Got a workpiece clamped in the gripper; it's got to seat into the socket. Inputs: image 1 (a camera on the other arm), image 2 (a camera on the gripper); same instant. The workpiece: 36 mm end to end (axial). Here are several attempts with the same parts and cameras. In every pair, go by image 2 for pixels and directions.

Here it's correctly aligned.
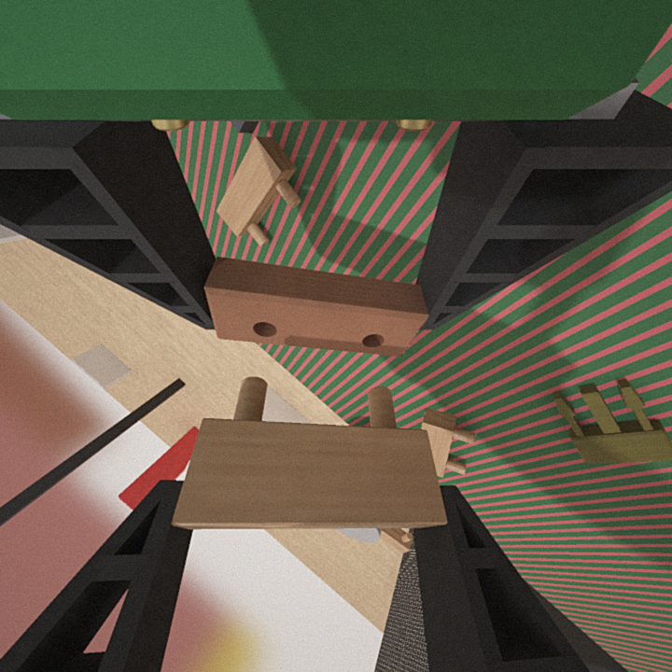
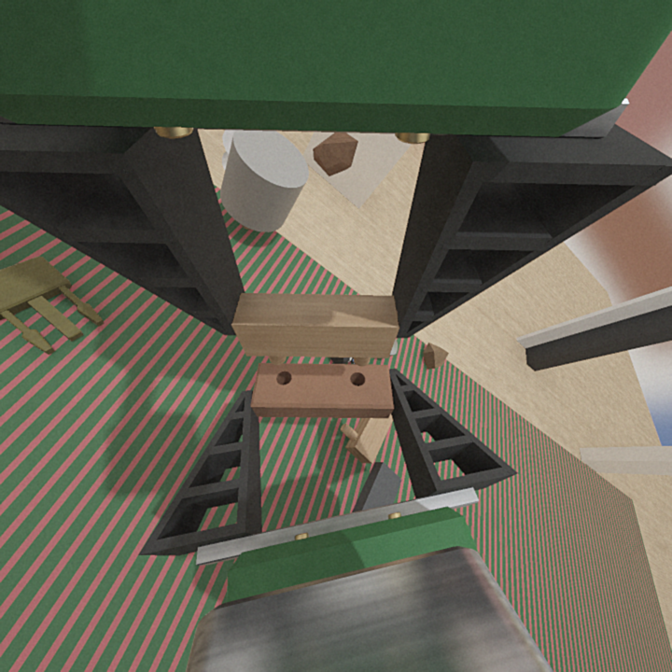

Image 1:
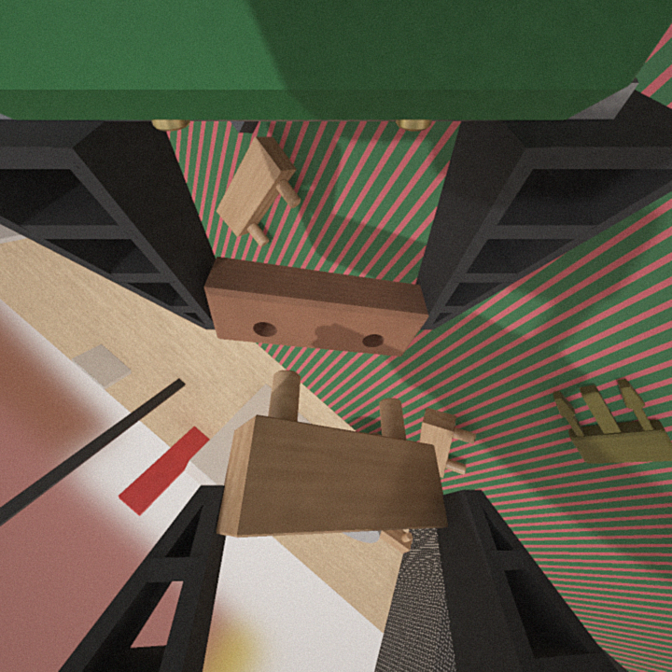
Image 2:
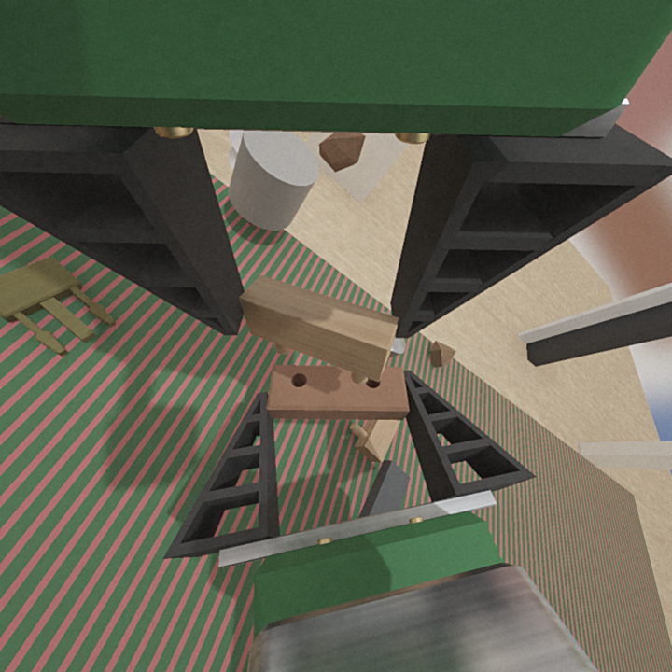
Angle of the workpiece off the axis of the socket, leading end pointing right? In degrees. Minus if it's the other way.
0.2

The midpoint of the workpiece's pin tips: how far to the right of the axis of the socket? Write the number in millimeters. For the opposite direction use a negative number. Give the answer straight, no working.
-7.8

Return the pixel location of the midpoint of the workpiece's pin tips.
(320, 362)

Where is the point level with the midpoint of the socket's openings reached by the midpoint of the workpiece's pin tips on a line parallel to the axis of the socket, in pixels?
(321, 381)

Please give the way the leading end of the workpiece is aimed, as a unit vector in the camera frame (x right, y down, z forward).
[-0.01, 0.63, 0.78]

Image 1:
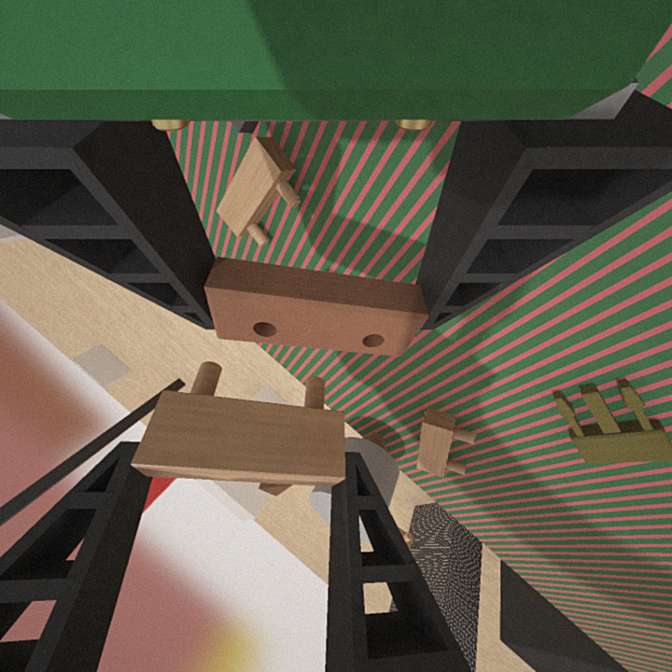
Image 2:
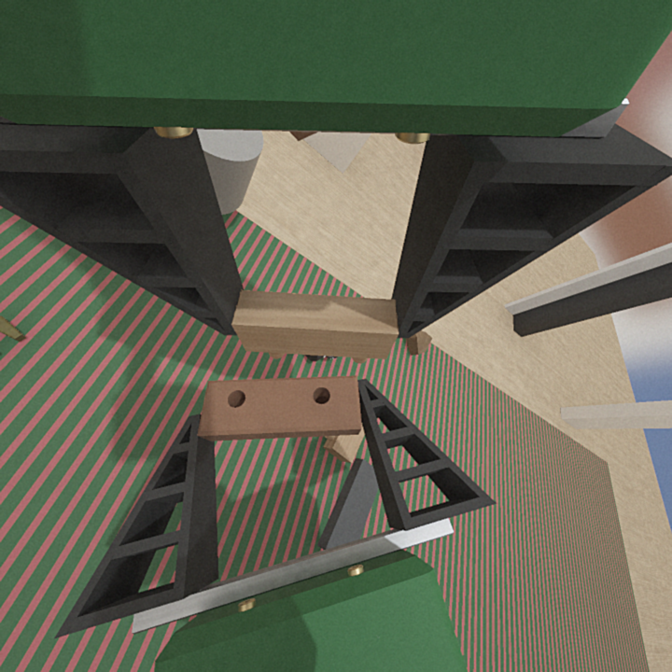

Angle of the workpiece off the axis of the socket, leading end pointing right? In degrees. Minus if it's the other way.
-1.3

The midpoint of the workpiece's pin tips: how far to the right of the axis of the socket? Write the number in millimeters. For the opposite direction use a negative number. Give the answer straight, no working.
22.6

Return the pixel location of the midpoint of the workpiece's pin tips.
(318, 354)

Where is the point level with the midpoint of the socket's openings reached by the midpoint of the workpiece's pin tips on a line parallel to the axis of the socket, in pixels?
(318, 360)

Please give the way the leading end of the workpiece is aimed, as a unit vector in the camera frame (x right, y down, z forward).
[-0.04, 0.50, 0.87]

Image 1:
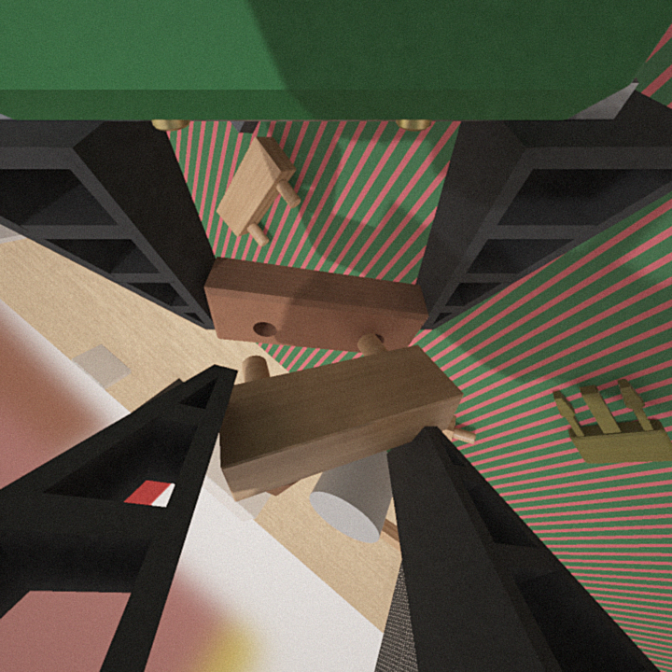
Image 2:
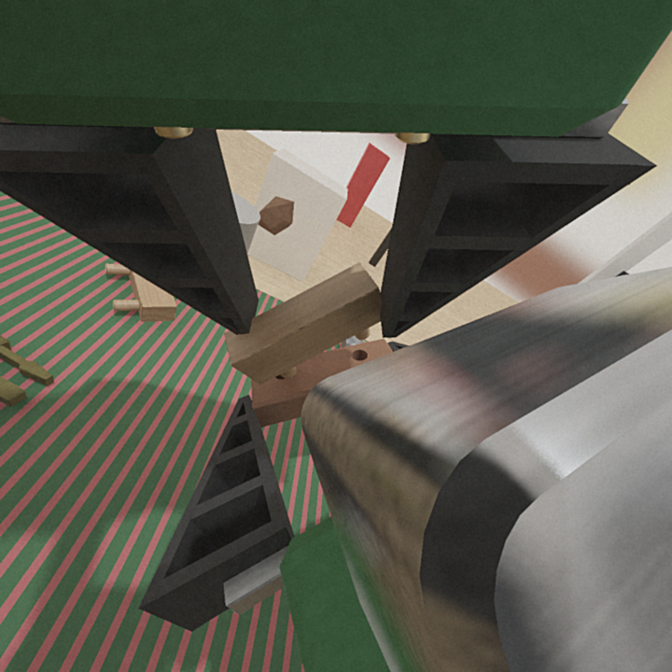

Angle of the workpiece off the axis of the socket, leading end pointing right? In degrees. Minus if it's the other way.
13.9

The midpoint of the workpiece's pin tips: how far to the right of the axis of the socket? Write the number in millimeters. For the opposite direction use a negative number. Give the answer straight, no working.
2.4

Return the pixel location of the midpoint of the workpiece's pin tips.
(325, 352)

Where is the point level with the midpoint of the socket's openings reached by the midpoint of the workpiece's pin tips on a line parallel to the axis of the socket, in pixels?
(327, 364)

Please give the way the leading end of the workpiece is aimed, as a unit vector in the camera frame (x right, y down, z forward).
[0.25, 0.47, 0.85]
